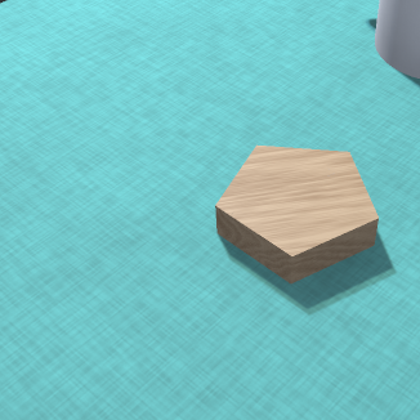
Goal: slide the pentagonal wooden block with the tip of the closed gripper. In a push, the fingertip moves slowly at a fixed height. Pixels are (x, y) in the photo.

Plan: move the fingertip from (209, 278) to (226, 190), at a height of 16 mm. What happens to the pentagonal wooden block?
It slides, and turns clockwise by about 25° (seen from above).
